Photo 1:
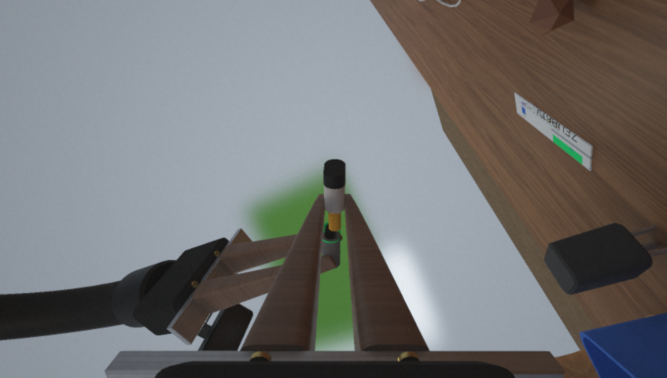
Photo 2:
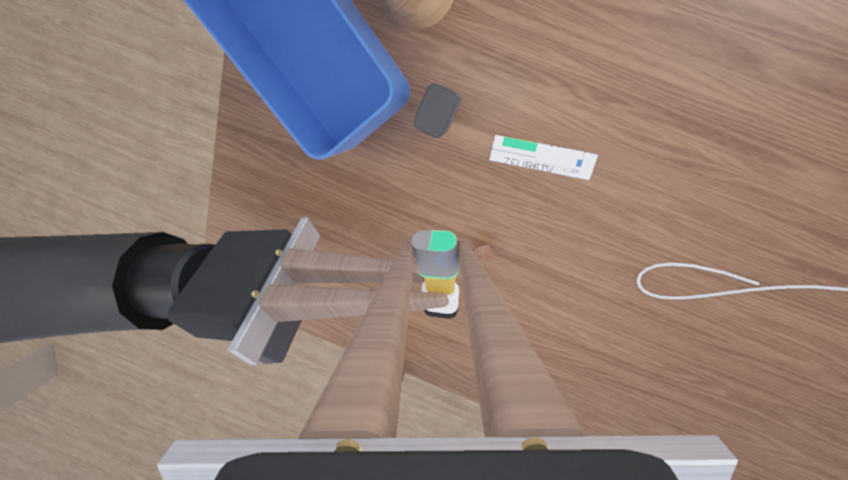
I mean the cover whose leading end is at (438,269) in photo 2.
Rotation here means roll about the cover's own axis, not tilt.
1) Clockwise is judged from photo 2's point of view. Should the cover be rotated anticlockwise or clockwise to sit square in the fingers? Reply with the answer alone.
anticlockwise
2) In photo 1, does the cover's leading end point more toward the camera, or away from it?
toward
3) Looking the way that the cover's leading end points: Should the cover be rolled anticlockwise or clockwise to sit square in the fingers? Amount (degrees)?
10 deg anticlockwise
